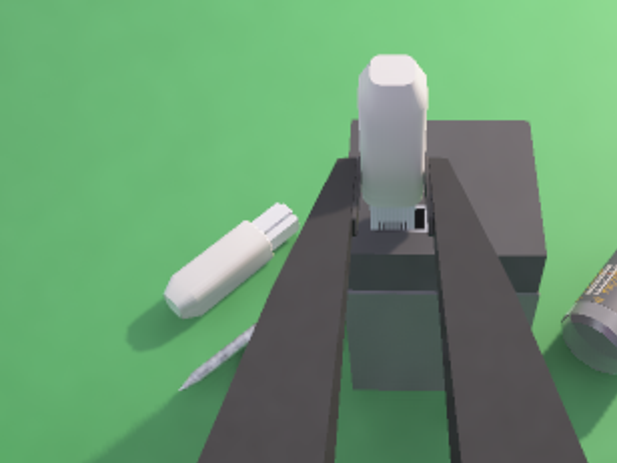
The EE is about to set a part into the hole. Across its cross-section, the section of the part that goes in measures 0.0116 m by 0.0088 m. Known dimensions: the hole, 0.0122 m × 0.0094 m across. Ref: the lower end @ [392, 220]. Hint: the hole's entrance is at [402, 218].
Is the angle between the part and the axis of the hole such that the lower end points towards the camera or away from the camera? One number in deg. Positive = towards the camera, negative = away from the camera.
-2
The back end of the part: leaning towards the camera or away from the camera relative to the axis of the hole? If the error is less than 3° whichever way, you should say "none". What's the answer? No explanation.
none
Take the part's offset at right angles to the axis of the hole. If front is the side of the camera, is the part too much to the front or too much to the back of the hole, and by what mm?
Too much to the front, 1.3 mm.
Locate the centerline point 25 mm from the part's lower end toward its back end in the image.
[392, 160]
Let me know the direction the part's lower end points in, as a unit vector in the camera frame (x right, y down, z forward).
[0.00, 0.62, 0.78]
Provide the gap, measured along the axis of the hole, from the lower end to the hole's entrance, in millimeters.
1.2
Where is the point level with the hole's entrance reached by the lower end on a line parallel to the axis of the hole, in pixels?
[392, 222]
